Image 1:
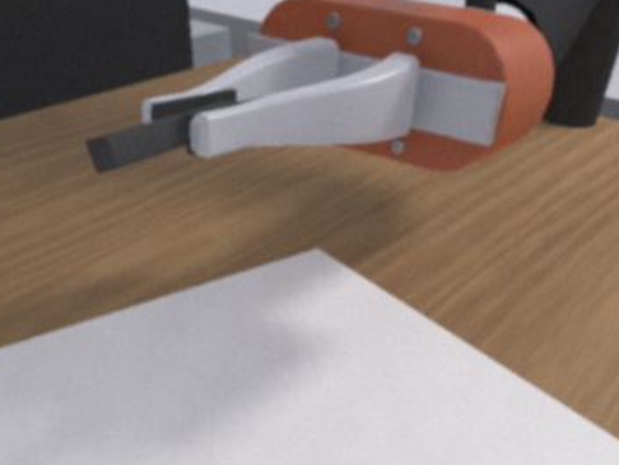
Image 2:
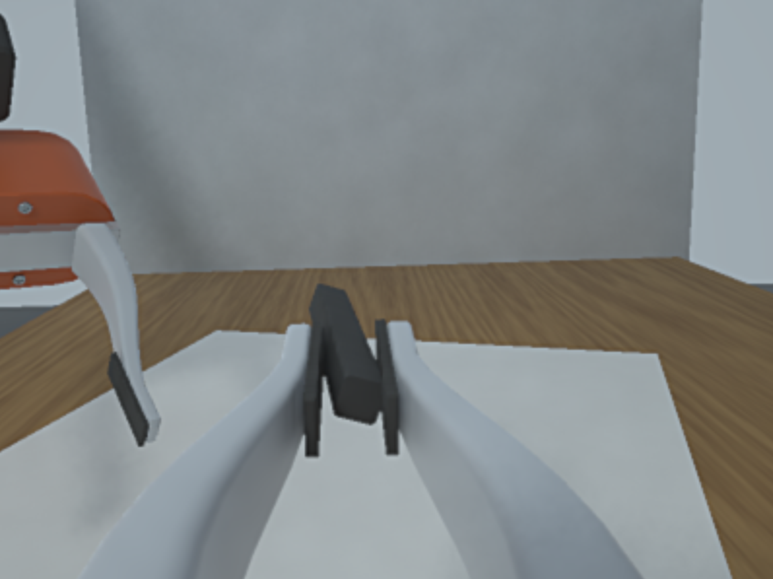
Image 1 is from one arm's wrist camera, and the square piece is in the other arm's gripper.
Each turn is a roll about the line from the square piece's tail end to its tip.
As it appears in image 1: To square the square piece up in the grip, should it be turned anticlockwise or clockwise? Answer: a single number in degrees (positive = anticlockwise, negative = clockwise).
-20
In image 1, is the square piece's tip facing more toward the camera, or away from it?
Toward
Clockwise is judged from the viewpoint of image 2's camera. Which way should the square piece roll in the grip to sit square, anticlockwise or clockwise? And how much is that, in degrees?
20° anticlockwise
